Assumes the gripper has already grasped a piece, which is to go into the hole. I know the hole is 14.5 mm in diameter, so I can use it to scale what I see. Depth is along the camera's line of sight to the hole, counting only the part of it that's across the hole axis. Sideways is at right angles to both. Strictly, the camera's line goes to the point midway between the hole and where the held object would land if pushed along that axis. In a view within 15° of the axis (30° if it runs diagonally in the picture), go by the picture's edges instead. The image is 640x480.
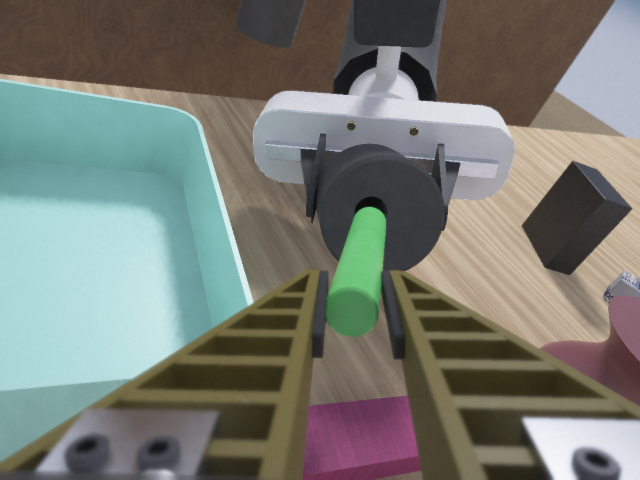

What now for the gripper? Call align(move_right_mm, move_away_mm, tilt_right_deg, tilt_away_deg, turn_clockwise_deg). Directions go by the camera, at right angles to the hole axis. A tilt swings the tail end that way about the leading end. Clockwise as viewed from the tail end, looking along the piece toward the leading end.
align(2.6, 2.2, 10, 7, 0)
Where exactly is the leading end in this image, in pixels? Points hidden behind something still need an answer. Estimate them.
(369, 222)
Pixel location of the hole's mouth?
(370, 212)
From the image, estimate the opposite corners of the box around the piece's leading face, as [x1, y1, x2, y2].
[354, 208, 384, 236]
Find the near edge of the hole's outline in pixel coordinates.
(362, 199)
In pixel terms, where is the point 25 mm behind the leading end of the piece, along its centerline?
(365, 241)
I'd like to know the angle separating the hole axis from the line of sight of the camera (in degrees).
17
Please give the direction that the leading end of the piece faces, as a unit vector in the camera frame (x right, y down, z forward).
[0.15, -0.30, 0.94]
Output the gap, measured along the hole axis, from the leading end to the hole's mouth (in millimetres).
17
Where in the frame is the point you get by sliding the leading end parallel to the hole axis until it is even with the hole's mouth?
(363, 211)
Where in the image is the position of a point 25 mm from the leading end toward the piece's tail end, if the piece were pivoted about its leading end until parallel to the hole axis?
(381, 242)
